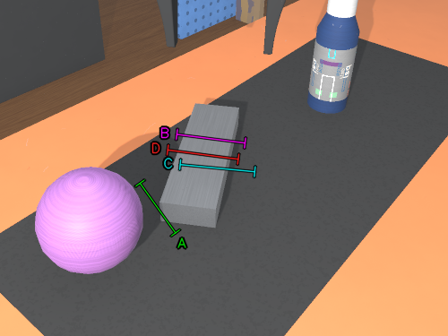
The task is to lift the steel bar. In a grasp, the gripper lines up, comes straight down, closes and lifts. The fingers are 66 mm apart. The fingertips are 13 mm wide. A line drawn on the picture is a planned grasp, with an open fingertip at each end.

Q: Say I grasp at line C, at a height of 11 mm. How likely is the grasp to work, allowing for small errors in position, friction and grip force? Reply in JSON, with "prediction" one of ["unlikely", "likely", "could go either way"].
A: {"prediction": "unlikely"}
